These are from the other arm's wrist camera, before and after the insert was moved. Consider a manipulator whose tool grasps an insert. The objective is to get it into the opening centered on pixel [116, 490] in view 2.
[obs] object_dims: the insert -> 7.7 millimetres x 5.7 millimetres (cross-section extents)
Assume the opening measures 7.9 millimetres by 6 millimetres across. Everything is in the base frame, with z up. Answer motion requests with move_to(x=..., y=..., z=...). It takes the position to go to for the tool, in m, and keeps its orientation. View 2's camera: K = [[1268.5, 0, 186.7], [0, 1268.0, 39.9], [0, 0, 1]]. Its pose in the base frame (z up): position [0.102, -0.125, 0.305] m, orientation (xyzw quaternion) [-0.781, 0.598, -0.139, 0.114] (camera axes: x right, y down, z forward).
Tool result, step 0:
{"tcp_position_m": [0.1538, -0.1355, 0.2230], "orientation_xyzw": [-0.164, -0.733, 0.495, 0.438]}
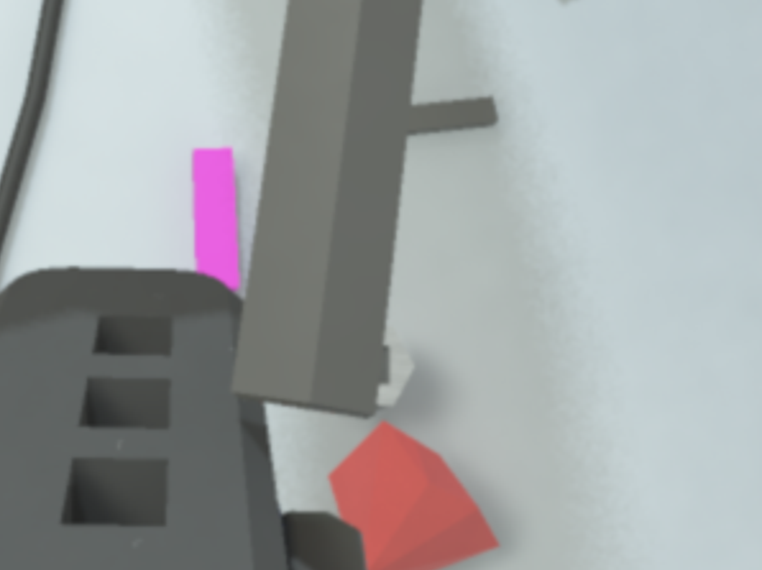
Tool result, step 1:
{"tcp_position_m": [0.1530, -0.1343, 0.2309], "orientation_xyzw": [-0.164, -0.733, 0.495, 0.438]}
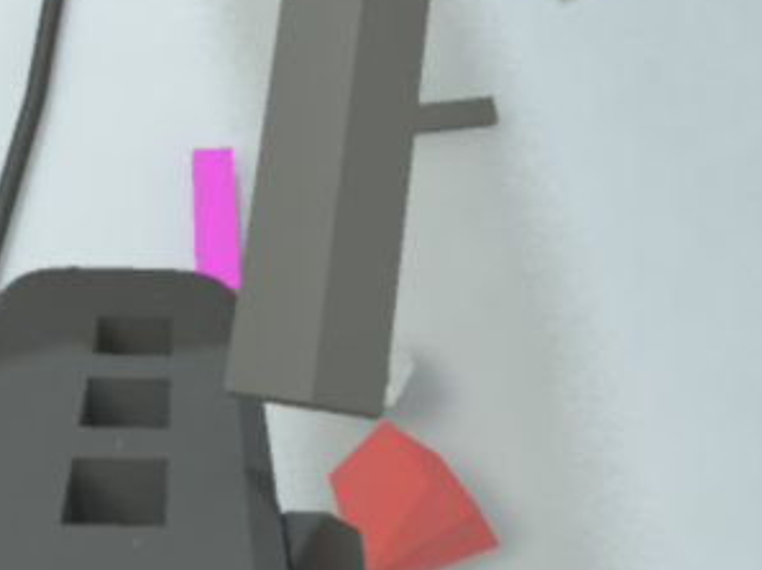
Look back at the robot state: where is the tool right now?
[0.1530, -0.1343, 0.2309]
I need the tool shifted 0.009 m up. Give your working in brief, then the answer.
Now at [0.1530, -0.1343, 0.2309]
Move by [0.0000, 0.0000, 0.0090]
x: 0.1530 + 0.0000 = 0.1530
y: -0.1343 + 0.0000 = -0.1343
z: 0.2309 + 0.0090 = 0.2399
=> move_to(x=0.1530, y=-0.1343, z=0.2399)
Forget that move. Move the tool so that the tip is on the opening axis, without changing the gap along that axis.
move_to(x=0.1505, y=-0.1239, z=0.2303)
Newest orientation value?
[-0.164, -0.733, 0.495, 0.438]
